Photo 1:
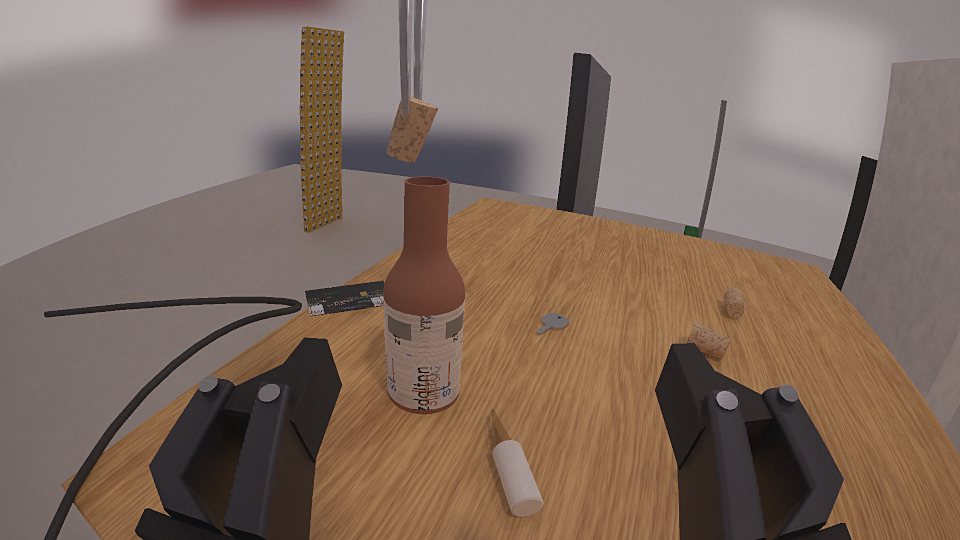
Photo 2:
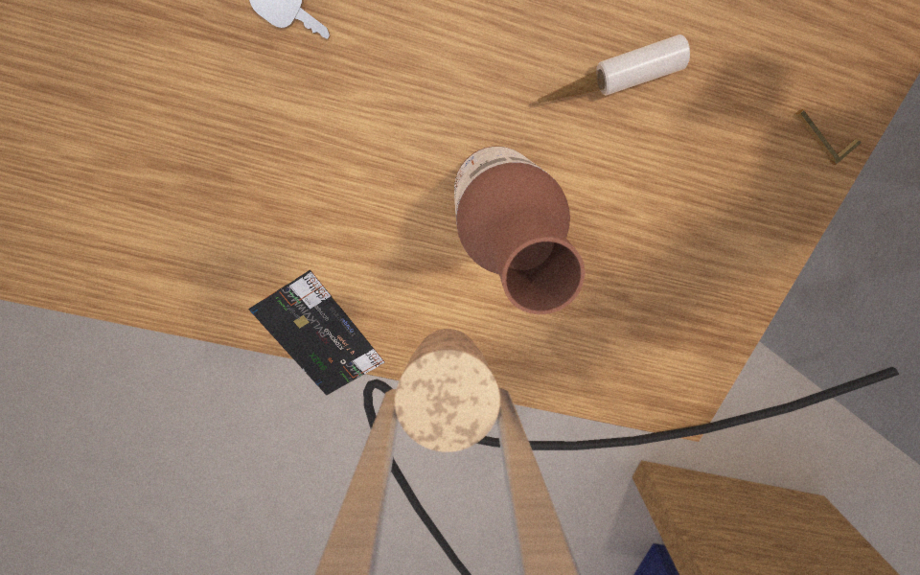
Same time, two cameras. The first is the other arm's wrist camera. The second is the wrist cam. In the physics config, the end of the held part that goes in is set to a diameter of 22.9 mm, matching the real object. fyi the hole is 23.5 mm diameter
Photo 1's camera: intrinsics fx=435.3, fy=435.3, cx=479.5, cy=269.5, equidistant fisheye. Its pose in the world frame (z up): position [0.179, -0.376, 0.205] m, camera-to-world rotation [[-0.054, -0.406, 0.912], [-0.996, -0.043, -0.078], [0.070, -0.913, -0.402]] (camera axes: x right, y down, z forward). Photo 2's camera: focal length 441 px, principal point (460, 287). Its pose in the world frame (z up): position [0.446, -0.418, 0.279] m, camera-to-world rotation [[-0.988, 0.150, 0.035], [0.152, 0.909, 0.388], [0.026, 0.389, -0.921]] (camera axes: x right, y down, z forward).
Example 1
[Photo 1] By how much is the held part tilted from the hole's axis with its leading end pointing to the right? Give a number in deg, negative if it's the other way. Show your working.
Leading end at (400, 156)
30 mm back along its center line: (416, 113)
If it were straight, that would be at (402, 110)
The difference has a component of 13.8 px to the right
At about 1.59 px/mm, that's 13.8 / 1.59 = 8.7 mm
Its back end leans asin(8.7 / 30) = 17° that way, so its leading end points to the left
Answer: -17

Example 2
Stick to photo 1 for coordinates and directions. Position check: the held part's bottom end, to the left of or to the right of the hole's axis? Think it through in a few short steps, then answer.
Leading end at (400, 156), hole at (427, 181)
Gap along the axis ≈ 8.3 mm
Pushed straight in, it lands at (400, 169)
Its miss has a component of 26.8 px to the left
Scale that way ≈ 1.63 px/mm
Offset = 26.8 / 1.63 = 16.4 mm
Answer: left

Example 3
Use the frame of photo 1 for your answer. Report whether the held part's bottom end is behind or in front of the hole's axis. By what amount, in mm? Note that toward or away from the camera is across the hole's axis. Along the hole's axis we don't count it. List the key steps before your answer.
Photo 1: leading end at (400, 156), hole at (427, 181)
Photo 2: leading end at (447, 359), hole at (543, 277)
Let g be the gap along the axis, d the offset away from photo 1's camera, and s the offset to the right in photo 1
s ≈ -16.5 mm
In photo 1 it looks 15.5 mm out along the axis: 0.98 g + 0.21 d + 0.01 s = 15.5
In photo 2 it looks -38.4 mm across the axis (right is positive): -0.96 d + 0.28 s = -38.4
Solving: g = 8.4 mm, d = 35.2 mm
Answer: behind, 35.2 mm

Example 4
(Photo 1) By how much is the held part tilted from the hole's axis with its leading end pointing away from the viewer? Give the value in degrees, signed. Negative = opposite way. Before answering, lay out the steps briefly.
If it were straight, the held part would be seen about 81° from end-on
It's seen about 76° from end-on
Its back end leans 81 - 76 = 5° toward the viewer, so its leading end points away from the viewer
Answer: 5
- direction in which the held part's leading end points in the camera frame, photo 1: [-0.36, 0.84, 0.40]
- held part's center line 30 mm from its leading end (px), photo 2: (447, 390)
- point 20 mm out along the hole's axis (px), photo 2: (558, 304)
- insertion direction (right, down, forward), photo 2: [-0.03, -0.39, 0.92]
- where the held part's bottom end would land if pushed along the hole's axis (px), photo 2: (447, 346)

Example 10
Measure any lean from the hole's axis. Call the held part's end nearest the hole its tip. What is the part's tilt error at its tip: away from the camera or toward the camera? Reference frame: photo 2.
The tip is off by 17° away from the camera.

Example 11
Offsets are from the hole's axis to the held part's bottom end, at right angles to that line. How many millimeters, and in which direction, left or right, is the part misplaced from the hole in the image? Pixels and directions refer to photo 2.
35.0 mm, left

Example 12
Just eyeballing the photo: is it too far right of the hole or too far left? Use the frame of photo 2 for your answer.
It's too far left.

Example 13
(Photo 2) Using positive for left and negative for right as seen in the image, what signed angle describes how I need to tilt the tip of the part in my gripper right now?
-4°
